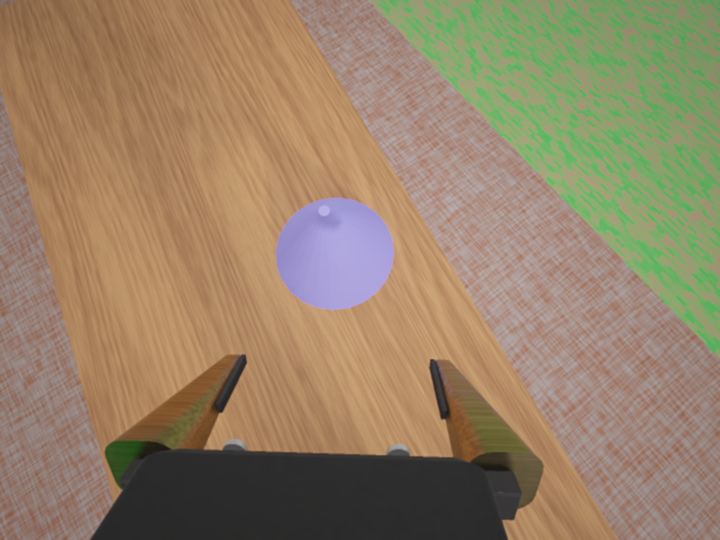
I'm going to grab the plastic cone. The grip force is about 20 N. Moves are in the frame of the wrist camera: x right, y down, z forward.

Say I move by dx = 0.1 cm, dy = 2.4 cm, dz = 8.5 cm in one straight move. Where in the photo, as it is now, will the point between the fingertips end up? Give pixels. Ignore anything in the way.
(349, 365)

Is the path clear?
Yes.
